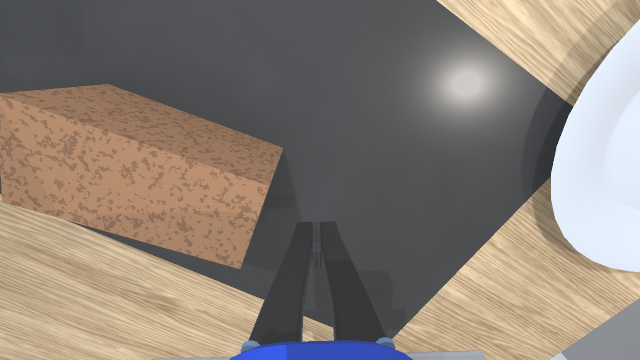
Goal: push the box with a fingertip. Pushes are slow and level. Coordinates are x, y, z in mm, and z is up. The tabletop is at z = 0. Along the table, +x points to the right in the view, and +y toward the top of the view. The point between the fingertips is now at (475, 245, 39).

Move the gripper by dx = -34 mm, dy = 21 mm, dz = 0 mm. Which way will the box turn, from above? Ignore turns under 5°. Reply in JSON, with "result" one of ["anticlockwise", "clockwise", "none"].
{"result": "none"}

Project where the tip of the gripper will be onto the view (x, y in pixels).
(252, 196)

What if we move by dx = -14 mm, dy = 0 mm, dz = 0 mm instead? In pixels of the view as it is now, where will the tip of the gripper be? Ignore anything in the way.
(292, 229)

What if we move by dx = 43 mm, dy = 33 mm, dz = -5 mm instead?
(395, 170)

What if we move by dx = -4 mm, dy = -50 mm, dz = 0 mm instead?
(310, 296)

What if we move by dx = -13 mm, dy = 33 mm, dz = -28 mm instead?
(294, 158)
